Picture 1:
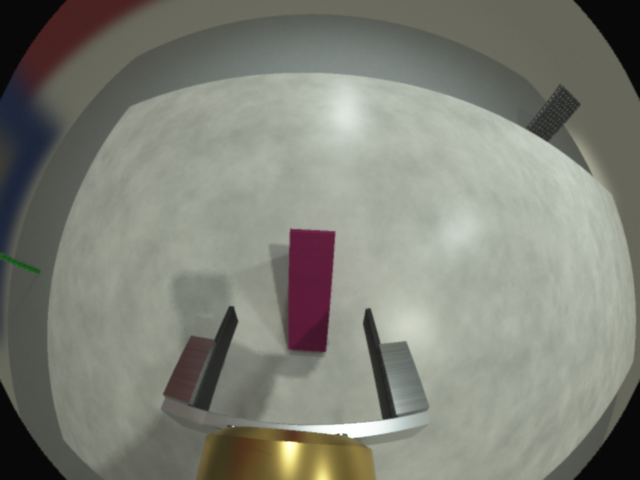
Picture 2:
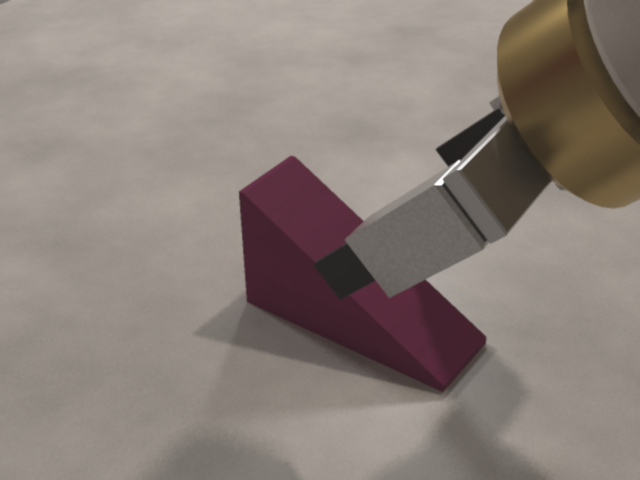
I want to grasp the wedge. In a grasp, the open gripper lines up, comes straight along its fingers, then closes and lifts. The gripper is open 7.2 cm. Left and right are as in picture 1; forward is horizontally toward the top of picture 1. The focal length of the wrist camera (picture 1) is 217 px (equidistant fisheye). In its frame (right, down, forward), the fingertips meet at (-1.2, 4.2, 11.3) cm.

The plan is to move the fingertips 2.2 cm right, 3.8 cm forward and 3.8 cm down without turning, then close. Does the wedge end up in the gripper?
Yes.

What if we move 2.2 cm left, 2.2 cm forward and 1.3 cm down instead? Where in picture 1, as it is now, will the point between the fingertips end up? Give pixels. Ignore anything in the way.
(266, 281)

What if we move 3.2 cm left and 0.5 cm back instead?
(242, 323)

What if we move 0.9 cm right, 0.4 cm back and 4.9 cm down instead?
(315, 322)

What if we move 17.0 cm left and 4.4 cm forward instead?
(110, 239)

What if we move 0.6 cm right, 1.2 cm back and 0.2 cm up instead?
(310, 339)

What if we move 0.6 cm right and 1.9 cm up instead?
(308, 318)

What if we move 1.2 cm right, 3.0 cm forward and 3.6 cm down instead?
(319, 275)
